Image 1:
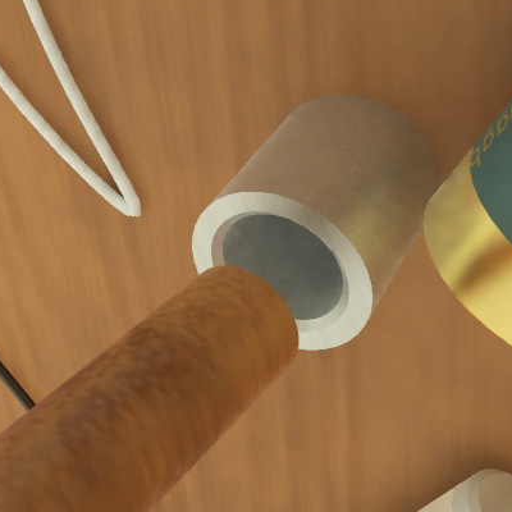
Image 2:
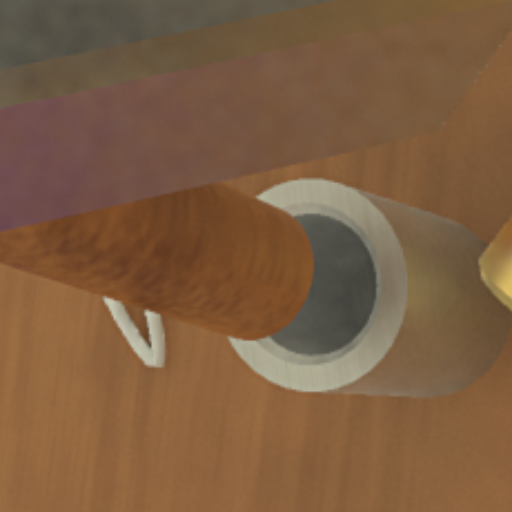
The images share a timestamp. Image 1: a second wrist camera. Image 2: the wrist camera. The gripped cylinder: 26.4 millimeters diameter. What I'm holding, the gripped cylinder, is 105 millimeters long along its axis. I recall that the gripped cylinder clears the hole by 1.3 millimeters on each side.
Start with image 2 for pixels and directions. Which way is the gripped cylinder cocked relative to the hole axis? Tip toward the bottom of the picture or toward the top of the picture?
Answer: down
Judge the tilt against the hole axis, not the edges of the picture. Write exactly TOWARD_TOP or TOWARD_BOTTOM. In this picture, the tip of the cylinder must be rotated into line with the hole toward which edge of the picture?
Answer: TOWARD_TOP
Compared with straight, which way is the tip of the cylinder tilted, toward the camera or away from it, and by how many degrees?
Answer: Toward the camera, 5°
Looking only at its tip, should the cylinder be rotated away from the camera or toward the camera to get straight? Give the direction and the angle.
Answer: Away from the camera, 5°
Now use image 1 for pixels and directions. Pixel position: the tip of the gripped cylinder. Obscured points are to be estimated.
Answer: (246, 316)
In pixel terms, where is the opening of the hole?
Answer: (276, 272)
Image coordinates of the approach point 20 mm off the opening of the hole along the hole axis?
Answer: (238, 324)
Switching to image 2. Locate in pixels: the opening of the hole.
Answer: (303, 282)
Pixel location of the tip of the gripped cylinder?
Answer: (259, 274)
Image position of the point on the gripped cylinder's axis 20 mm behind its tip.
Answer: (192, 248)
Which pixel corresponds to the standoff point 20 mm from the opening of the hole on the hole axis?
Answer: (248, 272)
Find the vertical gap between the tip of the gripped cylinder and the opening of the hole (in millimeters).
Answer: 17.0
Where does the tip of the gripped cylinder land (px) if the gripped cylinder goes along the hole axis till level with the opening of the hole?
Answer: (305, 282)
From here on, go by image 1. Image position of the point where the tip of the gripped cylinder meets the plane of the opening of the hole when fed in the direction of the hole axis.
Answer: (278, 273)
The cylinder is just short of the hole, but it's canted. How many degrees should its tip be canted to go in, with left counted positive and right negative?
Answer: +8°
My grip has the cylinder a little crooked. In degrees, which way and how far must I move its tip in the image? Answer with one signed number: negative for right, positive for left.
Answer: 8°
